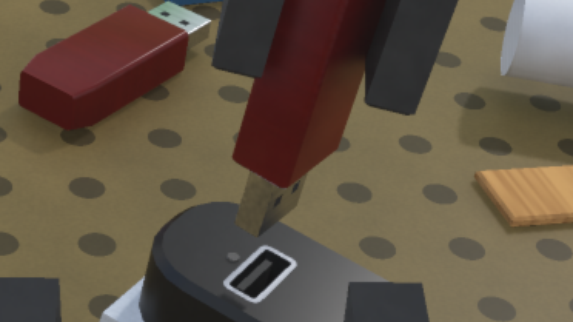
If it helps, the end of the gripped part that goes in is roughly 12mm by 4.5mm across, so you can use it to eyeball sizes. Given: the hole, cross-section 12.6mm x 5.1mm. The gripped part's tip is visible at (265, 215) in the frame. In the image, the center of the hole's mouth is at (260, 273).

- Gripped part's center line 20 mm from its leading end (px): (298, 111)
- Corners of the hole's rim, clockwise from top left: (227, 284), (266, 248), (292, 263), (254, 299)
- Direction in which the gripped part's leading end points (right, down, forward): [-0.18, 0.73, 0.66]
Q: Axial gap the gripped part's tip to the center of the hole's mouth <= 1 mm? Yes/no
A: No
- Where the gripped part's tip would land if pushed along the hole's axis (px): (248, 271)
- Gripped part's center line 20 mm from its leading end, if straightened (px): (297, 111)
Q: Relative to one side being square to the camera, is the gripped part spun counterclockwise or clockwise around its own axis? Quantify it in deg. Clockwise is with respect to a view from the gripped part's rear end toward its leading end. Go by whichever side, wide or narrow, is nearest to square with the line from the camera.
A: 22° clockwise
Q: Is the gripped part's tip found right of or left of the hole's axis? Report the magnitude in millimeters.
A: 2.0 mm left
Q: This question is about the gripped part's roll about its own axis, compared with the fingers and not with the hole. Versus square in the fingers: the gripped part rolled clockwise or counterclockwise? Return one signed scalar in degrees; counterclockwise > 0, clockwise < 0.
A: -29
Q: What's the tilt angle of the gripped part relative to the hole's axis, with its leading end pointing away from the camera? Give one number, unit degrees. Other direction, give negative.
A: 0
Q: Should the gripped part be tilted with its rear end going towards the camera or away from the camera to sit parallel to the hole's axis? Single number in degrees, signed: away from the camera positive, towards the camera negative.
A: 0
